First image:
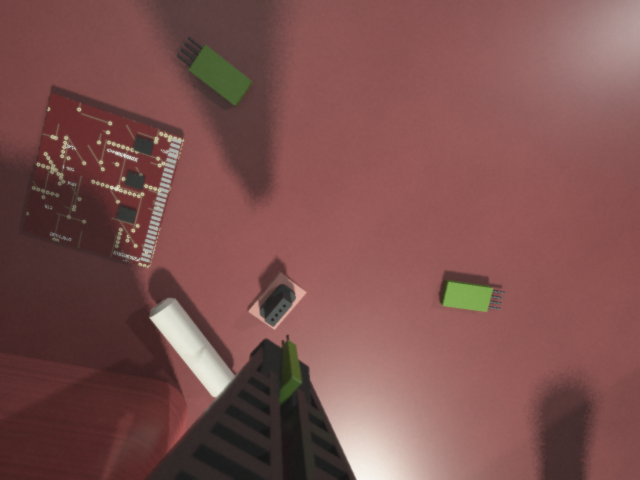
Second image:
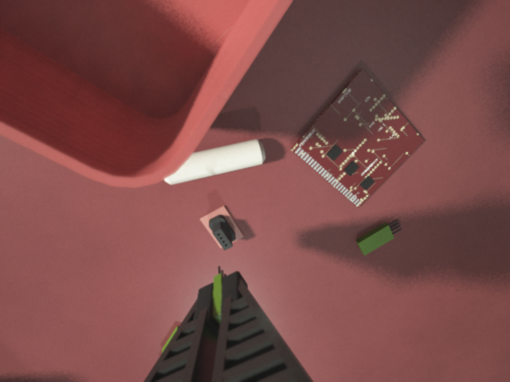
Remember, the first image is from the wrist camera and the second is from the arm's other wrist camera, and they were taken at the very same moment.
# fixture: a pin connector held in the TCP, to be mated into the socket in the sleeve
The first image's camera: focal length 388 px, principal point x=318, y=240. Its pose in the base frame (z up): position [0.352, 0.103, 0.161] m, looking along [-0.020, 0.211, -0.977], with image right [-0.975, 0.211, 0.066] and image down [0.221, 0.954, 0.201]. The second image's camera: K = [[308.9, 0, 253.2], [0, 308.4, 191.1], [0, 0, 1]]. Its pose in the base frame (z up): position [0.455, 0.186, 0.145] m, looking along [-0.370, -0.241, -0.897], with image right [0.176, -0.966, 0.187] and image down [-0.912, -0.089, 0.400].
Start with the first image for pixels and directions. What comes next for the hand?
It's lined up and straight, so push it straight in.
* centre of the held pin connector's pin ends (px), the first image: x=280, y=343
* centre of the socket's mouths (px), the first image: x=278, y=312
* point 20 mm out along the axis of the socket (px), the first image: x=280, y=337
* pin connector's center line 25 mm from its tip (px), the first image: x=284, y=388
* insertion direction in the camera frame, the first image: [-0.13, -0.26, 0.96]
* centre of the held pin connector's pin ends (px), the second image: x=223, y=272
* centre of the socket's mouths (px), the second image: x=222, y=240
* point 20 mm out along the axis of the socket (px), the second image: x=223, y=266
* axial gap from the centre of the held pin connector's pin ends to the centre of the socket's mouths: 25 mm
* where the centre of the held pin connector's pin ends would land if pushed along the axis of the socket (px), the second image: x=222, y=239
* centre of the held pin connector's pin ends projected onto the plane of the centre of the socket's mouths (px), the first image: x=278, y=313
